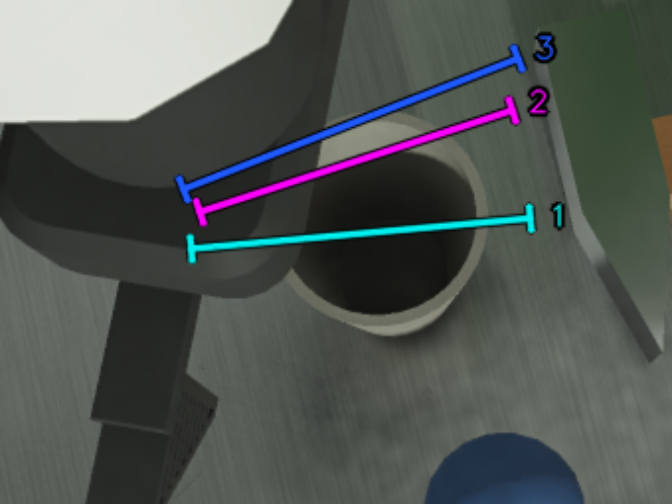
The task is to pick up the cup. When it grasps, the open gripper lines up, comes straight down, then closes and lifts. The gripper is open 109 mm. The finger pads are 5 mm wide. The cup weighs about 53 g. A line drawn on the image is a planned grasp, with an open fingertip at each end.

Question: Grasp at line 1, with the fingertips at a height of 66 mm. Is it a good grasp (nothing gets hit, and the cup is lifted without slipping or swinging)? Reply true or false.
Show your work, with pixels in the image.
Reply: Open fingertips: (191, 248) and (530, 218)
Way in: clear.
The fingers overlap it by 23 mm from their tips.
Width at the pads: 66 mm
Once gripped, the pads press on it head-on.
Weight: about 53 g
Center of mass: (386, 249), 6 mm horizontally from the middle of where it's gripped
The pads can hold that.
Answer: true
